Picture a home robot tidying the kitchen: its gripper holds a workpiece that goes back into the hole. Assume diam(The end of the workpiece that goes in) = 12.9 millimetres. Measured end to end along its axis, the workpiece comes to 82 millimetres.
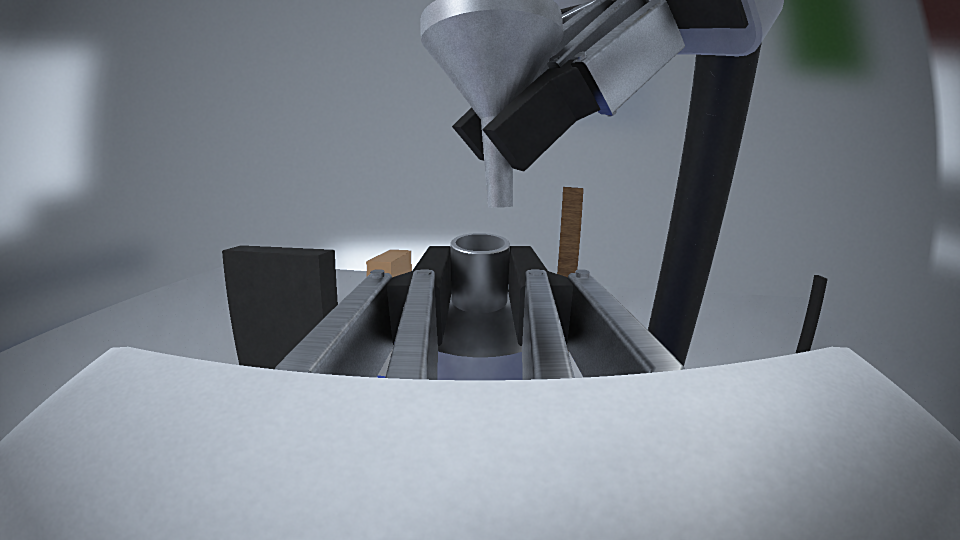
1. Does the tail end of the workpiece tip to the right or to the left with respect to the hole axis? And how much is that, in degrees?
Left, 4°
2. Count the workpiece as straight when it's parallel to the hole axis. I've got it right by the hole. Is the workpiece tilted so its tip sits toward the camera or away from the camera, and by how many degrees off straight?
Tip toward the camera, 11°
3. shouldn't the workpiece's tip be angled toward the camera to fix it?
no
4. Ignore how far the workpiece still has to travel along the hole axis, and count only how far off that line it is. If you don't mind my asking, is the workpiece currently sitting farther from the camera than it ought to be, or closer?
farther
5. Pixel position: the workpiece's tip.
(500, 206)
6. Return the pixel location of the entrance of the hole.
(480, 242)
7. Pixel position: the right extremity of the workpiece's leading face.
(513, 206)
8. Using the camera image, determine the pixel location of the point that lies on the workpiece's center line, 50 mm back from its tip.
(495, 87)
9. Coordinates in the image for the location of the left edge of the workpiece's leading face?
(488, 207)
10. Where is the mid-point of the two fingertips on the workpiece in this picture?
(485, 146)
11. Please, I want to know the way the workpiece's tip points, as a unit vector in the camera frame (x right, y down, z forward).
[0.05, 0.97, 0.23]
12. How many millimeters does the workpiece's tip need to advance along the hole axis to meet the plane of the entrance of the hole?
13.9 mm
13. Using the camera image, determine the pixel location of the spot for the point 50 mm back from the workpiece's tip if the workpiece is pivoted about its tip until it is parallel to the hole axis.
(503, 83)
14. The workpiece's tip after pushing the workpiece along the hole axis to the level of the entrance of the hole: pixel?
(499, 238)
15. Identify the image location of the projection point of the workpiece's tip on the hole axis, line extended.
(480, 209)
